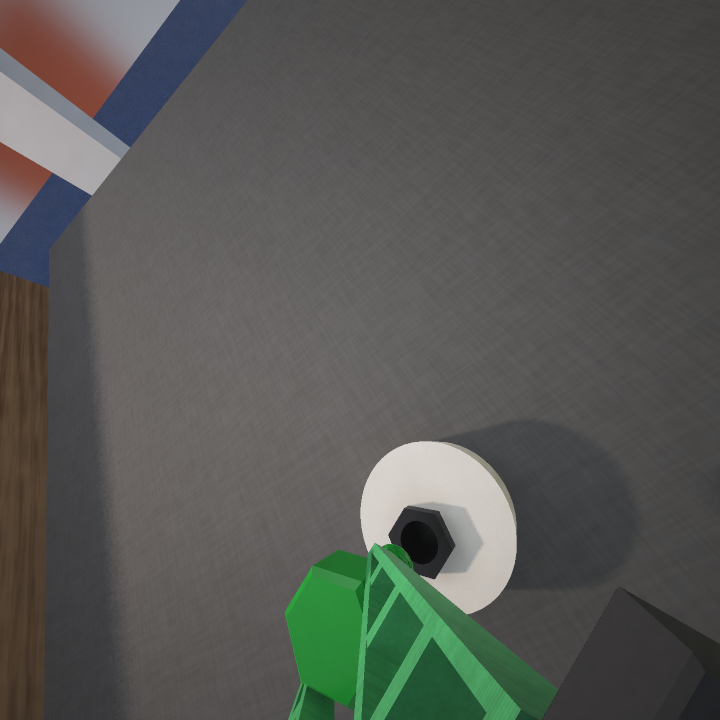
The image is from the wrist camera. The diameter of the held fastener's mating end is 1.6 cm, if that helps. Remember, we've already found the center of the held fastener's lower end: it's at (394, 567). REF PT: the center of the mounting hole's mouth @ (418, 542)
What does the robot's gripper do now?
It's lined up and straight, so slide it straight in.
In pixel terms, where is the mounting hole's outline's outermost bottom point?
(419, 564)
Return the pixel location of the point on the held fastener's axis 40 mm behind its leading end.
(341, 622)
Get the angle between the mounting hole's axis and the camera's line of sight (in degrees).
22.2 degrees
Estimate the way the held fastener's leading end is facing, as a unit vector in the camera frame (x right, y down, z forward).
[0.44, 0.25, 0.86]
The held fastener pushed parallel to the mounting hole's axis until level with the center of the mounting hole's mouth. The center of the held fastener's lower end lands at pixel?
(418, 542)
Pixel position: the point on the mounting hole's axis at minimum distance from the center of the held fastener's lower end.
(393, 567)
